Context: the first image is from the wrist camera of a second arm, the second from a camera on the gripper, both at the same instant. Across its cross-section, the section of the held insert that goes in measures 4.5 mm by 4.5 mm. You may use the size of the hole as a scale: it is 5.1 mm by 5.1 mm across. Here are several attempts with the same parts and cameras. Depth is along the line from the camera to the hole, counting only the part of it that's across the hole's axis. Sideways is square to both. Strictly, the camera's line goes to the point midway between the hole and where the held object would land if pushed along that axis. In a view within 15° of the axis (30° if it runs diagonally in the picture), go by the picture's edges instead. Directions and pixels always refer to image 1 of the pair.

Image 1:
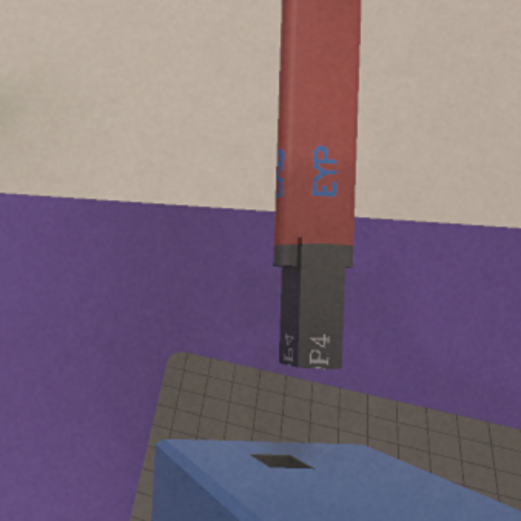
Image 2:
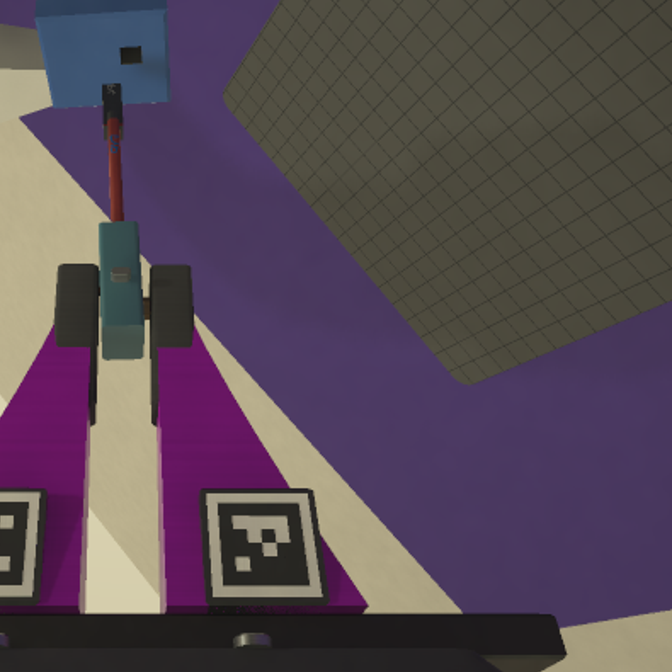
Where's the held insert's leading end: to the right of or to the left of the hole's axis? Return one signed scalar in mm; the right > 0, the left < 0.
2.3

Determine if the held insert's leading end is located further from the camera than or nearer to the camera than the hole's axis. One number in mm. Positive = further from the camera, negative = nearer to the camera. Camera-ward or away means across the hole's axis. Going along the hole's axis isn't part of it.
-4.1

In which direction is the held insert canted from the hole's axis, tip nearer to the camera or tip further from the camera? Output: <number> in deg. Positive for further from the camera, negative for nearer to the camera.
-2

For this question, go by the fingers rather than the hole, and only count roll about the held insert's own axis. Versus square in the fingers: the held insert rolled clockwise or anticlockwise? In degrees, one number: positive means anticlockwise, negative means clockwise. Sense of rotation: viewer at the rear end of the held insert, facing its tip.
0
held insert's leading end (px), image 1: (309, 366)
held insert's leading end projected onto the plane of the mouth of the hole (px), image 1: (303, 474)

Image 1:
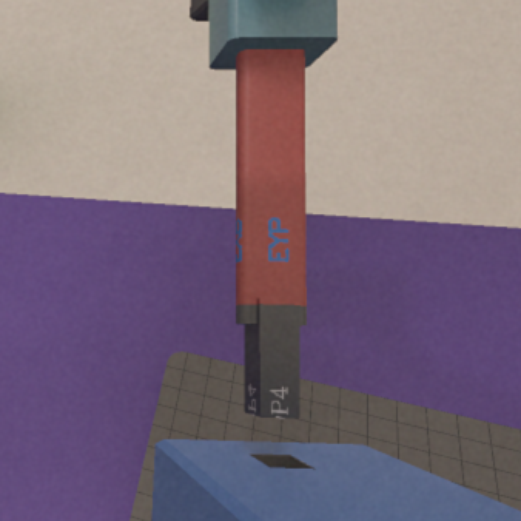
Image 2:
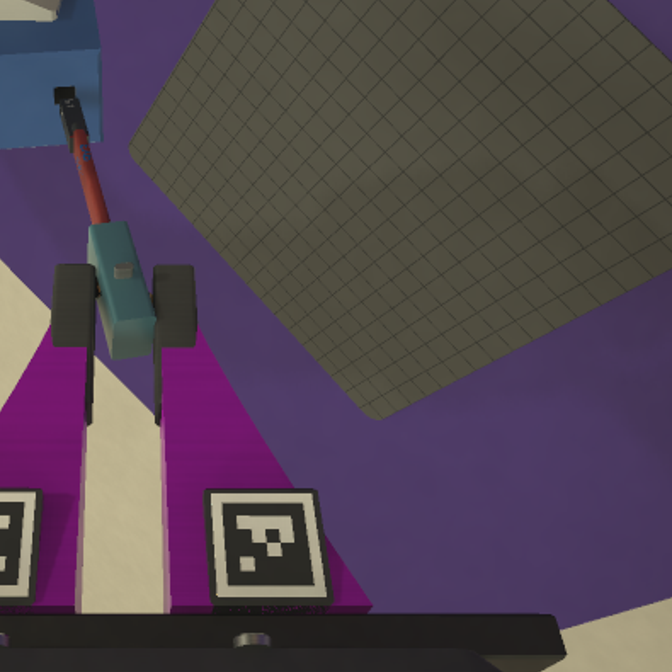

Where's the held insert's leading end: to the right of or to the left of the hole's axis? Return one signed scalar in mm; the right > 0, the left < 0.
-1.2

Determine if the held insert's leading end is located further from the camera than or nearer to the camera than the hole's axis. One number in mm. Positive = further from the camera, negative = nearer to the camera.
0.1

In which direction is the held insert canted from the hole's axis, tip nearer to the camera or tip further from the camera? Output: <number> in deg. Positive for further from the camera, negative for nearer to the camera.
-5

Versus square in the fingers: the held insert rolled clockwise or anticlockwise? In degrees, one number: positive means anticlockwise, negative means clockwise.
-3
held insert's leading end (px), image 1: (271, 415)
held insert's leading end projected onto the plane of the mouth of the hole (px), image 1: (268, 458)

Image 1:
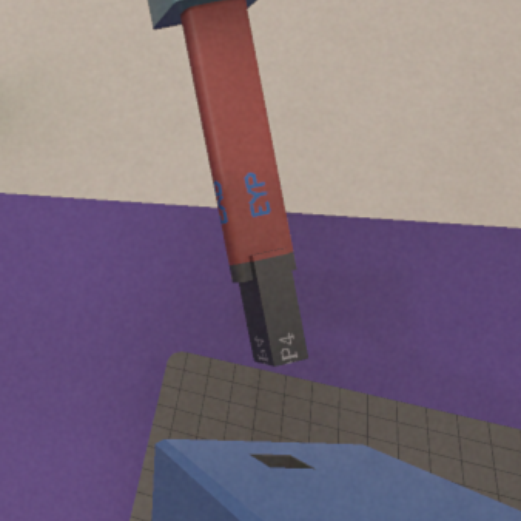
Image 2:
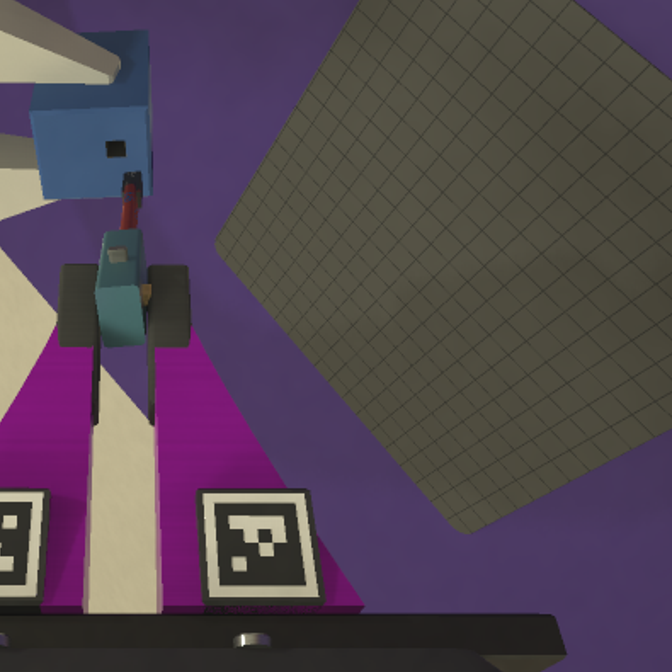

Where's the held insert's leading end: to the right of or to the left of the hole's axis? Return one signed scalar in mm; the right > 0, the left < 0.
-0.6

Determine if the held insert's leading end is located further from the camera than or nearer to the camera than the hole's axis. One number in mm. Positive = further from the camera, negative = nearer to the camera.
5.1

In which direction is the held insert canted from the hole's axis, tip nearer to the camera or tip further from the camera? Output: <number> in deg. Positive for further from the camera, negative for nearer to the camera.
7

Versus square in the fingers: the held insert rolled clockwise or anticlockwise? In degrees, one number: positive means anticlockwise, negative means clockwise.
7
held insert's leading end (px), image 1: (280, 360)
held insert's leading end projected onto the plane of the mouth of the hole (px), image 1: (275, 449)
